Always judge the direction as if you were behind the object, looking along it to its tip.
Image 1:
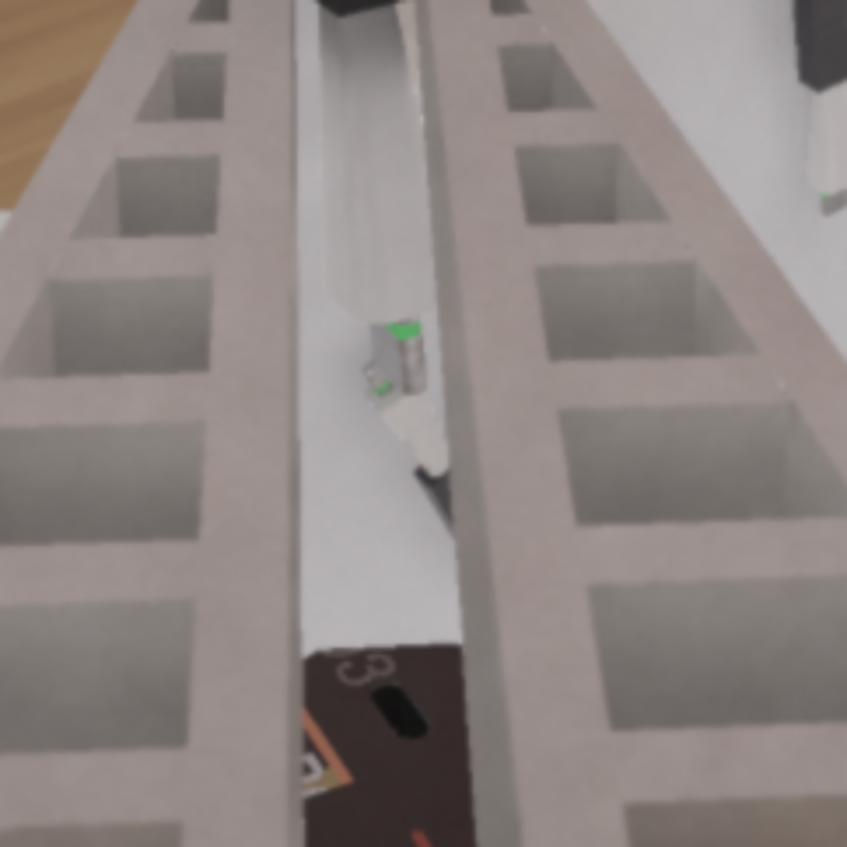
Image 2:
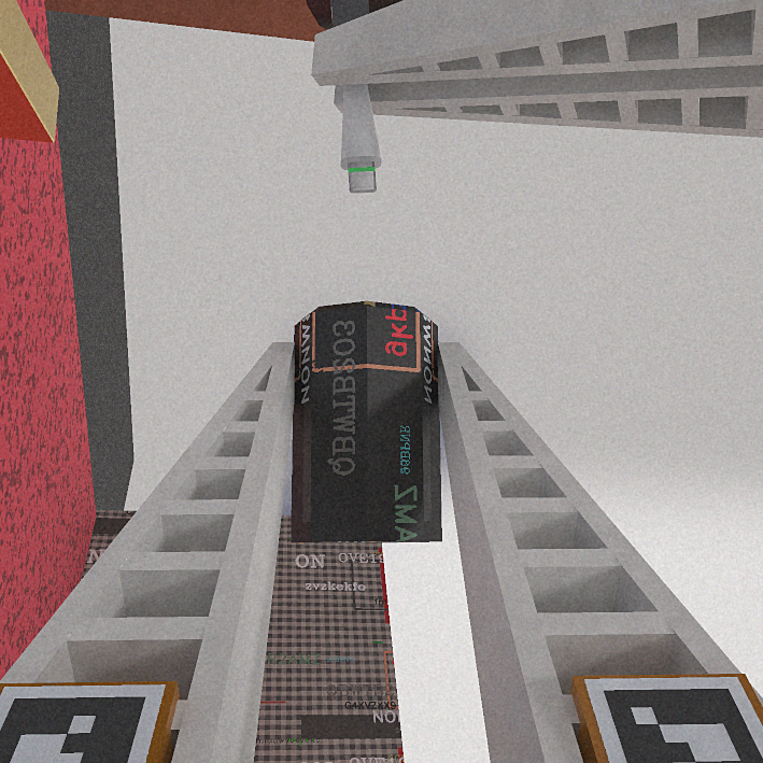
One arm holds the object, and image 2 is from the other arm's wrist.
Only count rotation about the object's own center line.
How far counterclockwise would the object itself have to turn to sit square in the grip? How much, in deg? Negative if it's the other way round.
-23

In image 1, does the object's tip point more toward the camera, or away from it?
Away

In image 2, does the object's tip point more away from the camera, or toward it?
Toward
